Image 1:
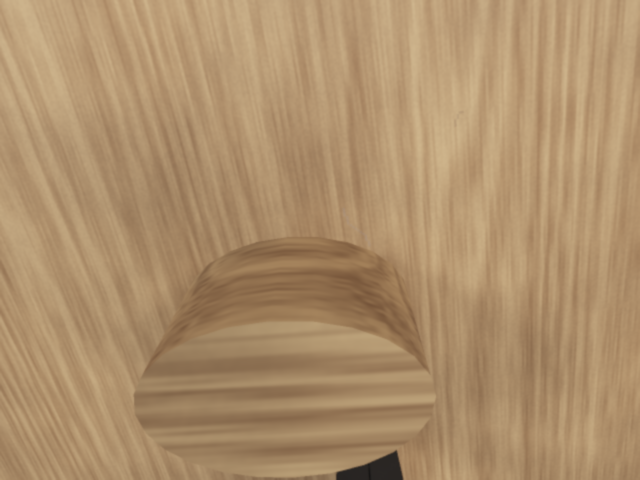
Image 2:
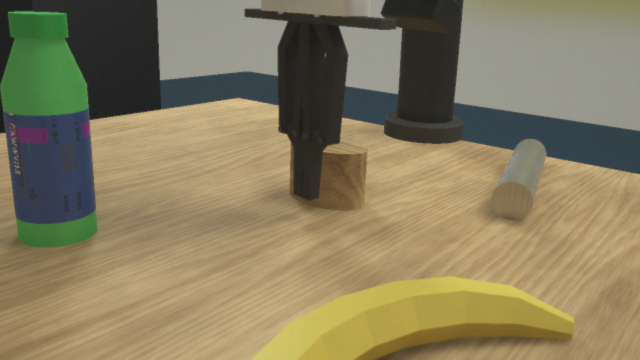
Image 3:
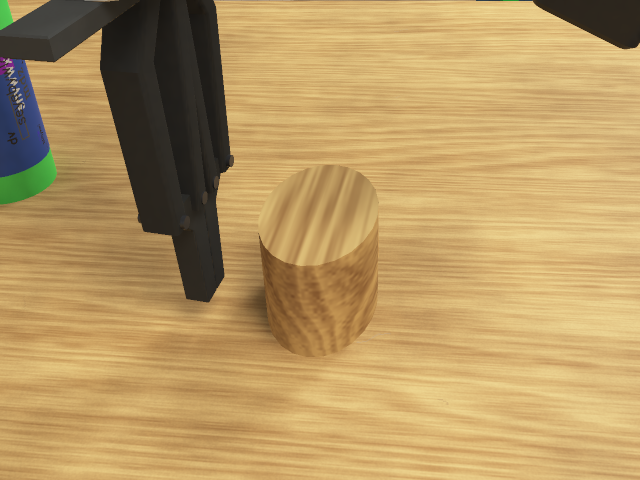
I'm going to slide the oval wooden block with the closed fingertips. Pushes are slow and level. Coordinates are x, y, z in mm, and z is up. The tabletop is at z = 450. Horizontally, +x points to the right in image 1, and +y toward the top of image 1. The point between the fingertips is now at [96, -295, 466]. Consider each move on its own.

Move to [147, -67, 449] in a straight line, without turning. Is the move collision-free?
No

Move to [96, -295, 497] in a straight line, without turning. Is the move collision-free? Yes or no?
Yes

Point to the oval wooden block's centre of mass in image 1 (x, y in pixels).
[290, 347]

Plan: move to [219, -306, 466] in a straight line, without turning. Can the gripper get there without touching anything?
Yes.

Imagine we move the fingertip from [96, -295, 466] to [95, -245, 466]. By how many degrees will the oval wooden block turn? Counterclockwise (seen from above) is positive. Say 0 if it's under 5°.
42

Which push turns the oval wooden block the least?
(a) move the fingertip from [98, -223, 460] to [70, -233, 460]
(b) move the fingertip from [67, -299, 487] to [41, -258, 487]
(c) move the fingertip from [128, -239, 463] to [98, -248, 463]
(c)

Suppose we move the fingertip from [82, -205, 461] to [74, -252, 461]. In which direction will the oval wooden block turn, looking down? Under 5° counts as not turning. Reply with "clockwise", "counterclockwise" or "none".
none

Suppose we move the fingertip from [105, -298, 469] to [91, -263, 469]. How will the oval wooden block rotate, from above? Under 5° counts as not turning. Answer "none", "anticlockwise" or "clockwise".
anticlockwise

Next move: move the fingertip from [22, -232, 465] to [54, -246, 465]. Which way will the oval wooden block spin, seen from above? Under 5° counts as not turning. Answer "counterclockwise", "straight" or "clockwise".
straight
